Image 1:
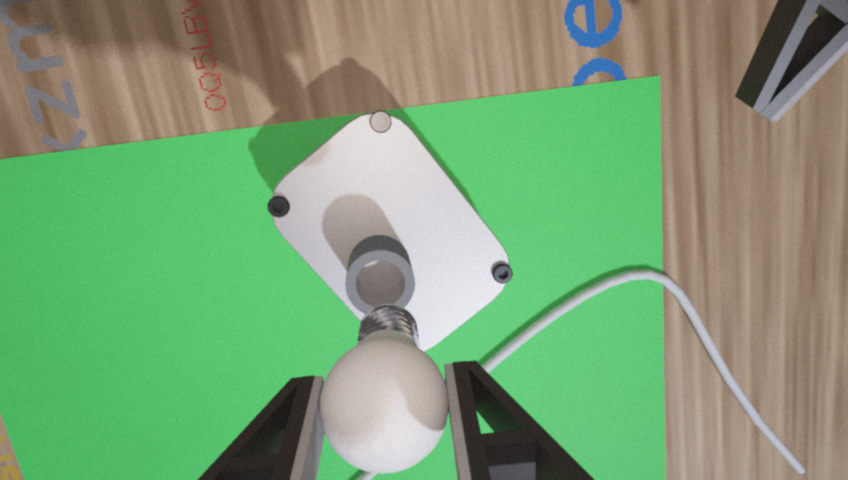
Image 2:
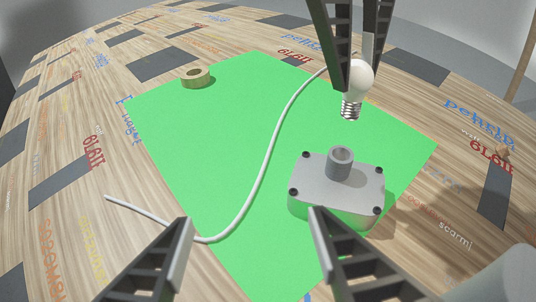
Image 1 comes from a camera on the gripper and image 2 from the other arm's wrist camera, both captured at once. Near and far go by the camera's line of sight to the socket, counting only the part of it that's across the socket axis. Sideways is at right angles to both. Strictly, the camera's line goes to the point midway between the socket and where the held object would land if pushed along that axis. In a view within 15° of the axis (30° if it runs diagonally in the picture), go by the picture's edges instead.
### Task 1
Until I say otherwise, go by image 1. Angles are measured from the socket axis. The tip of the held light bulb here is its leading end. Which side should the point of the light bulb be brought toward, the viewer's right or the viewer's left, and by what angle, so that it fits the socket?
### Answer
The viewer's left, 4°

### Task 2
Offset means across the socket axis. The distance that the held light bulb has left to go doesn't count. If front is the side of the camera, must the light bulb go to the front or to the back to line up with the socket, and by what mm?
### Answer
To the back, 1 mm.

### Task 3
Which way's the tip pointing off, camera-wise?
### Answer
Toward the camera.

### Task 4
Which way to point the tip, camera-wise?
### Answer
Away from the camera.

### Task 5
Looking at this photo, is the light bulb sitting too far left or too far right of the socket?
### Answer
It's sitting too far right.

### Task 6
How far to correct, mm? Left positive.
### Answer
1 mm

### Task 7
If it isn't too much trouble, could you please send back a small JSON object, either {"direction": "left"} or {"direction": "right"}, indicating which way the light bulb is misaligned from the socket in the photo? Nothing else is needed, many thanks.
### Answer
{"direction": "right"}
